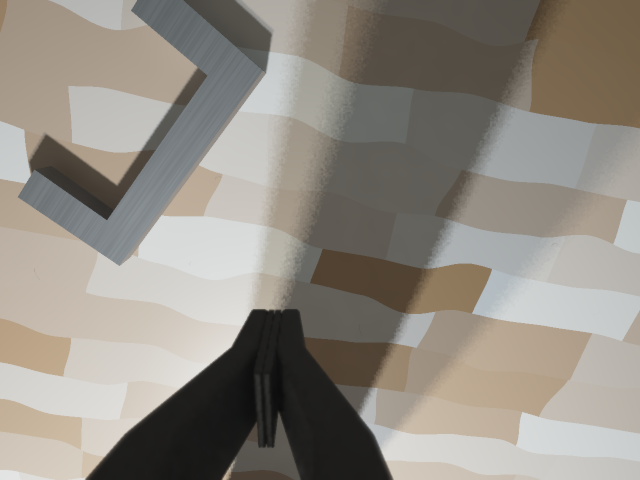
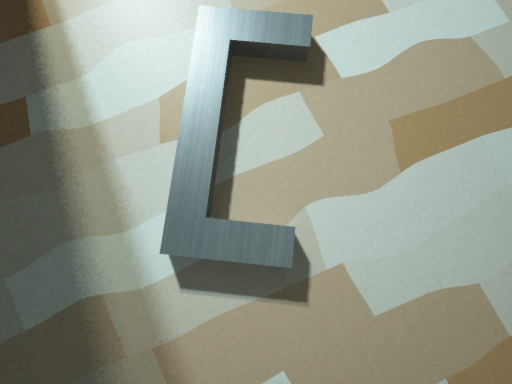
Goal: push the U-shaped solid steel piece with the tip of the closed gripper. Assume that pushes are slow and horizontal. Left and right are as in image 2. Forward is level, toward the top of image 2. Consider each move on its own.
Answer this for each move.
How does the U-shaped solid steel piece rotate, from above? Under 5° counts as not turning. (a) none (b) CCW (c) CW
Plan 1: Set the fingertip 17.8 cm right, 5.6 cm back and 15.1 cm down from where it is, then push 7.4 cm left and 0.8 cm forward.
c
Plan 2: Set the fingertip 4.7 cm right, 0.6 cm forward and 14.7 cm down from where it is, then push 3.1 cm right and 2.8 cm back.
b
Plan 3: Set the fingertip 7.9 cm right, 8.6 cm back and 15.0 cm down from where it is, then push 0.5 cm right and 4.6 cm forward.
a
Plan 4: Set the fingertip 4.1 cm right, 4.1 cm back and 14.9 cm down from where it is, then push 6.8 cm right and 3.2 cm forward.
b
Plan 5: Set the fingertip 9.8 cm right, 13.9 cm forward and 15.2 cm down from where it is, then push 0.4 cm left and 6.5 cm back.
a
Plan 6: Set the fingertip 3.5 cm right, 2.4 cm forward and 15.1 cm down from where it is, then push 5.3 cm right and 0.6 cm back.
a
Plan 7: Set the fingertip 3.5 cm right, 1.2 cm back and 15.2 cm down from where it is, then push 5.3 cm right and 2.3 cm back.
b
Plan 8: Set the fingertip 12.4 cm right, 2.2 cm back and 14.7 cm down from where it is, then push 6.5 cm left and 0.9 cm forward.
c
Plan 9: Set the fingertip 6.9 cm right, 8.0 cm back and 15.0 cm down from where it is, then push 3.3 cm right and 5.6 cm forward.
b
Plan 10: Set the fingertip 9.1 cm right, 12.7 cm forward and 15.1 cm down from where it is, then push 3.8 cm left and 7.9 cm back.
b
